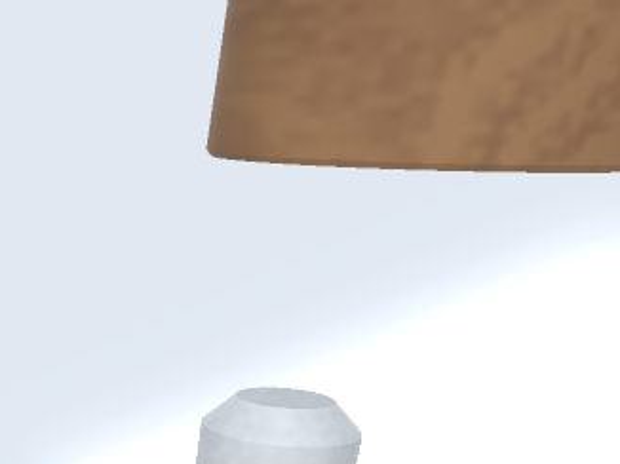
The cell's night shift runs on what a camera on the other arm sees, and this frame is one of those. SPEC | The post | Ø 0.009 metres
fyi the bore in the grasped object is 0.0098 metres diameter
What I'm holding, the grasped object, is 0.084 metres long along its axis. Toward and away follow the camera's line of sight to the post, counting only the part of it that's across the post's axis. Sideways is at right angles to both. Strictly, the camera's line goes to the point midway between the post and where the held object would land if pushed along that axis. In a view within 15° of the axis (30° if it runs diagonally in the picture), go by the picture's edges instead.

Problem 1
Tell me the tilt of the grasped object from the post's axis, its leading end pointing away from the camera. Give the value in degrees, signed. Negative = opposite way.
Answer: 1
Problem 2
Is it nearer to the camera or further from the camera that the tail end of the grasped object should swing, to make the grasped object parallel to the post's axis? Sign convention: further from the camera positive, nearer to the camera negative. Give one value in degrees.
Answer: 1
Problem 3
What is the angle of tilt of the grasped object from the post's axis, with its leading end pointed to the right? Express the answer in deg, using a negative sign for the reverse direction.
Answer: -1
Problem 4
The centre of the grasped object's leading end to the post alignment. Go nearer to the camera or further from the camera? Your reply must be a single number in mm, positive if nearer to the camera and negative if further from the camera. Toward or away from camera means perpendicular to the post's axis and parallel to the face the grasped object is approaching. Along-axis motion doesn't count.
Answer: -1
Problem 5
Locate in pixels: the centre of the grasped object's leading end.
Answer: [416, 160]
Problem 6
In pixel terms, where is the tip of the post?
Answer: [284, 397]
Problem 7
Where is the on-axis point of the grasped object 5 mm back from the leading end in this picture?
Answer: [441, 51]
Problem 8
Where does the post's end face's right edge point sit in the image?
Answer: [335, 402]
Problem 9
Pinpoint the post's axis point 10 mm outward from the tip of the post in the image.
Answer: [315, 219]
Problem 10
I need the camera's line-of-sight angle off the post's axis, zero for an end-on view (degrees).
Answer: 78
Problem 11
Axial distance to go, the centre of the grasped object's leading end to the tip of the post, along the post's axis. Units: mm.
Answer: 13 mm
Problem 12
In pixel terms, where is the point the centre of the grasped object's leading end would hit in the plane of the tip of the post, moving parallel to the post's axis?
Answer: [365, 410]
